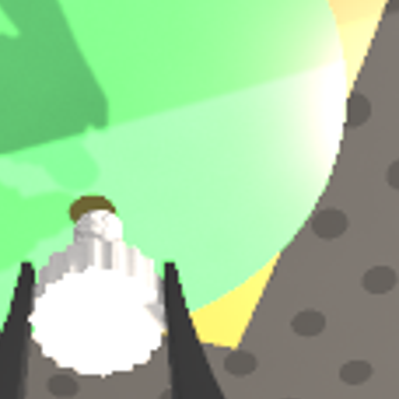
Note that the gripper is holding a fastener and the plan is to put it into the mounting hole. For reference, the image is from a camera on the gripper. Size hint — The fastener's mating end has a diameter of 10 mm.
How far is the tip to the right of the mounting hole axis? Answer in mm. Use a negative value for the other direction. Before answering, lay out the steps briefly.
Tip at [98, 229], mounting hole at [92, 214]
Gap along the axis ≈ 11.8 mm
Pushed straight in, it lands at [100, 197]
Its miss has a component of 6.3 px to the right
Scale that way ≈ 4.68 px/mm
Offset = 6.3 / 4.68 = 1.3 mm
Final answer: 1.3
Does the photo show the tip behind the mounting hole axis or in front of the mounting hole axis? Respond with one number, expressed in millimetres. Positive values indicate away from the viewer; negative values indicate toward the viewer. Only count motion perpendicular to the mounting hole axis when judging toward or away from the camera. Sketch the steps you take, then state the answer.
Tip at [98, 229], mounting hole at [92, 214]
Gap along the axis ≈ 11.8 mm
Pushed straight in, it lands at [100, 197]
Its miss has a component of 17.0 px toward the viewer
Scale that way ≈ 3.86 px/mm
Offset = 17.0 / 3.86 = 4.4 mm
Final answer: -4.4
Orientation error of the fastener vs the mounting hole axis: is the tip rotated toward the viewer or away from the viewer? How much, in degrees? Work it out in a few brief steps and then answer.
If it were straight, the fastener would be seen about 35° from end-on
It's seen about 32° from end-on
Its back end leans 35 - 32 = 3° toward the viewer, so its tip points away from the viewer
Final answer: away, 3°
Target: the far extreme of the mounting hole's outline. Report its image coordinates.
[91, 234]
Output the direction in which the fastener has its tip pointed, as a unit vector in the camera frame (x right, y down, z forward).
[0.00, -0.31, 0.95]
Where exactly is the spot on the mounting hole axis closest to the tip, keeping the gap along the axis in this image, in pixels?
[90, 246]
